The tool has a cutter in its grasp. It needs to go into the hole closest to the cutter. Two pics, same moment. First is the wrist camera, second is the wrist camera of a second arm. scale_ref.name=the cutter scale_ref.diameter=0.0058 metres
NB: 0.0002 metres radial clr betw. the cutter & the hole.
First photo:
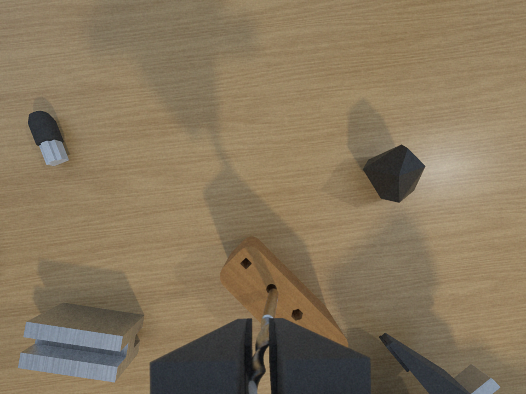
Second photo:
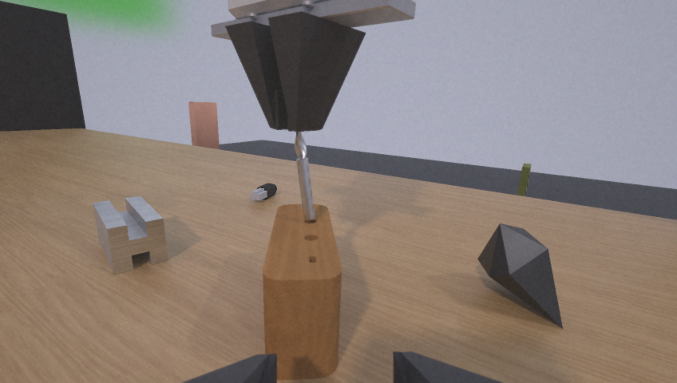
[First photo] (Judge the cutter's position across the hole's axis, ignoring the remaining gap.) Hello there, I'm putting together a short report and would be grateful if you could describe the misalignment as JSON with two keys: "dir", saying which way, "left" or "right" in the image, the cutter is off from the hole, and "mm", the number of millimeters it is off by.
{"dir": "right", "mm": 0.9}
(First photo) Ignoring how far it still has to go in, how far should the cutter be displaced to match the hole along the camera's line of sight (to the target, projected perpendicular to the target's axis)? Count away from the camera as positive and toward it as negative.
-1.8 mm
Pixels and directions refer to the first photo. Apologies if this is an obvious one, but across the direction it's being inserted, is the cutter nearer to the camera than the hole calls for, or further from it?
further
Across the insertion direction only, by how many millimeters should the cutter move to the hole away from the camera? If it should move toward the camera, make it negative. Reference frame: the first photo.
-1.8 mm
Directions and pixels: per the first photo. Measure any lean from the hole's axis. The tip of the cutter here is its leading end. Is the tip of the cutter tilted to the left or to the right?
The tip is tilted to the right.
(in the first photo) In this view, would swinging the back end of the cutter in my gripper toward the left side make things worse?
Yes
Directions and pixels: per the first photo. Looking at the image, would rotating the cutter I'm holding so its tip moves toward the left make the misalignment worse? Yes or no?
No
